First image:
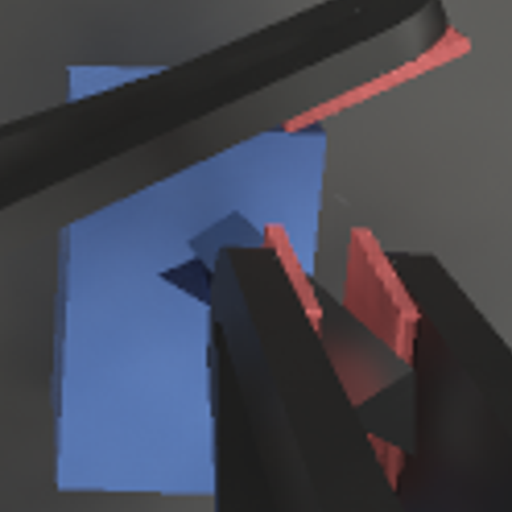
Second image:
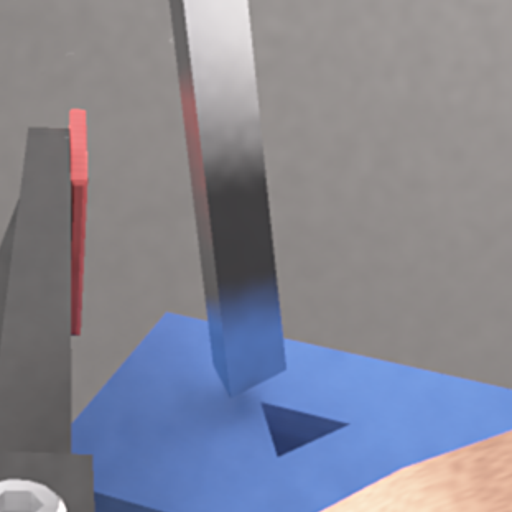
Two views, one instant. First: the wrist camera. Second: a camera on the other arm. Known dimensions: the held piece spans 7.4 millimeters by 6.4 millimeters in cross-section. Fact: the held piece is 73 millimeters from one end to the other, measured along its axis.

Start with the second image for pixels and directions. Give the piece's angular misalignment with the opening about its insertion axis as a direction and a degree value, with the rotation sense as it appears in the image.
anticlockwise 5 deg
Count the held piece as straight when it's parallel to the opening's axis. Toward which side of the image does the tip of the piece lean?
Right
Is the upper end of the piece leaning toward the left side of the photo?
Yes
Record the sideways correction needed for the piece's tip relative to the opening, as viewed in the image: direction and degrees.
Left, 7°
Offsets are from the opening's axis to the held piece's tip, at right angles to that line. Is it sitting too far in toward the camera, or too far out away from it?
Too far out away from it
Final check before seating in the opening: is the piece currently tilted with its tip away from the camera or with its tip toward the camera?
It is tilted with its tip 6° toward the camera.
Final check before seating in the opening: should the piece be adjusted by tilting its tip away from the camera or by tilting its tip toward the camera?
It should be adjusted by tilting its tip 6° away from the camera.
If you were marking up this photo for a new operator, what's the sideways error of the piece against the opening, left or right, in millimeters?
Left, 5 mm
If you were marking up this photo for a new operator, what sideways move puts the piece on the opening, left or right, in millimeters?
Right, 5 mm
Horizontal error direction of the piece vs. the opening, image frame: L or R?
L
